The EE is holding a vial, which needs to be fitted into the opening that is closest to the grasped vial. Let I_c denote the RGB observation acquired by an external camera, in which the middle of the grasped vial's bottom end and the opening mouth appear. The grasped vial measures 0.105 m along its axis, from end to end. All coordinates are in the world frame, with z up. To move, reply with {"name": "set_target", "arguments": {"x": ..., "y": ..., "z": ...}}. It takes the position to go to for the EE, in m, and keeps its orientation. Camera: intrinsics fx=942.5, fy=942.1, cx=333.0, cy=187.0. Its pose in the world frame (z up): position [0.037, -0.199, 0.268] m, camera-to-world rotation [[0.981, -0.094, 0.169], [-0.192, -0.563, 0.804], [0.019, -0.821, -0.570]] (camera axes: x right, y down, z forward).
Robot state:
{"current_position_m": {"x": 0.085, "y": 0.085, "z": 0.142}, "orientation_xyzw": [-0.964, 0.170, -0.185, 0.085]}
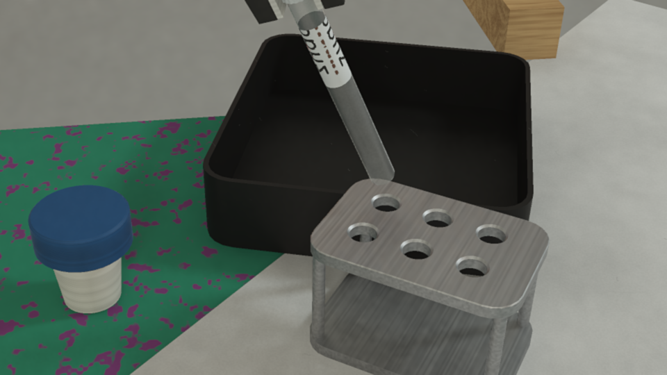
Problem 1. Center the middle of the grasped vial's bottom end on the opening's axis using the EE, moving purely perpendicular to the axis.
{"name": "set_target", "arguments": {"x": 0.087, "y": 0.084, "z": 0.142}}
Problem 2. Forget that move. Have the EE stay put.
{"name": "set_target", "arguments": {"x": 0.085, "y": 0.085, "z": 0.142}}
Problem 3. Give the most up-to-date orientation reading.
[-0.964, 0.170, -0.185, 0.085]
